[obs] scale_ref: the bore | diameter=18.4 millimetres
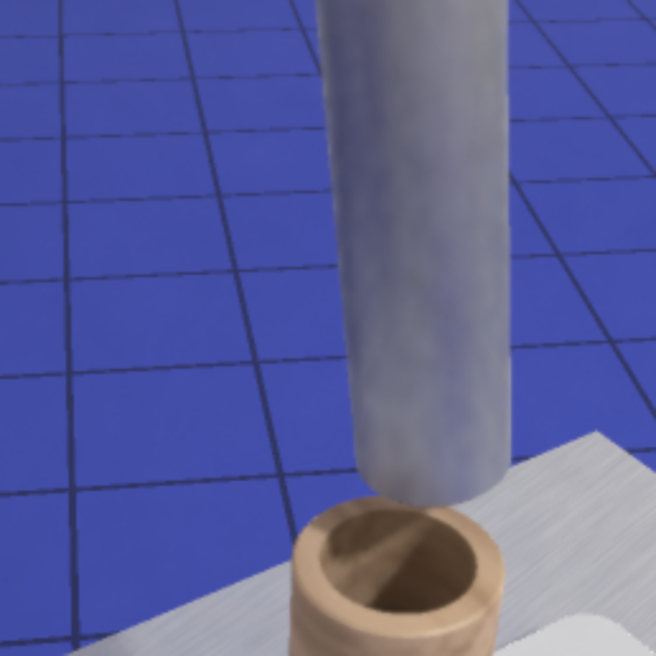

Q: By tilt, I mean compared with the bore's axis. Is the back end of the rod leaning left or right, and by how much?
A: Left, 7°

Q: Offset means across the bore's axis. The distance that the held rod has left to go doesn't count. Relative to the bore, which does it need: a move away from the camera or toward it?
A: toward

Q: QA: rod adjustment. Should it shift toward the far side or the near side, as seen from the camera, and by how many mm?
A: Near side, 7.6 mm

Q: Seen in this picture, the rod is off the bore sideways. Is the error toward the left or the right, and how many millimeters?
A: Toward the right, 3.0 mm
